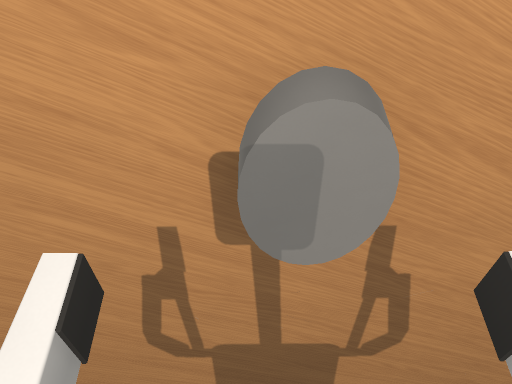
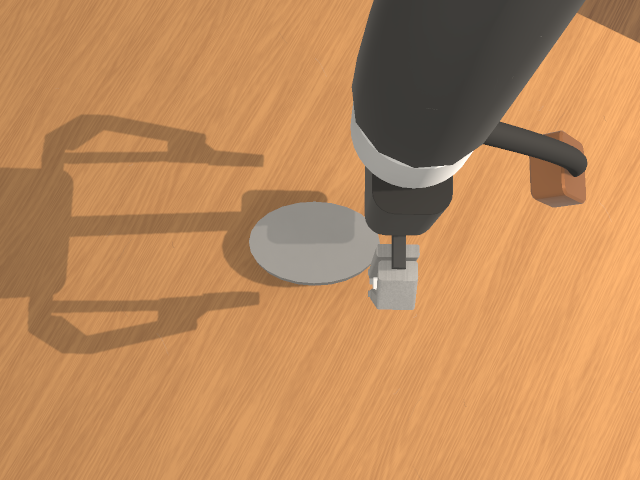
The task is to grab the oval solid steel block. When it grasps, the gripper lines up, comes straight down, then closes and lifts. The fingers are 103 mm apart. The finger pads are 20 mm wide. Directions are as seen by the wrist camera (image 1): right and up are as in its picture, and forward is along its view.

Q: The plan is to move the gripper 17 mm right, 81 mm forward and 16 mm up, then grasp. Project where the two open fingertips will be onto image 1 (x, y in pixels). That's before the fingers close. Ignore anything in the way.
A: (199, 203) and (429, 202)

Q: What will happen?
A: The fingers miss it, and close on air.
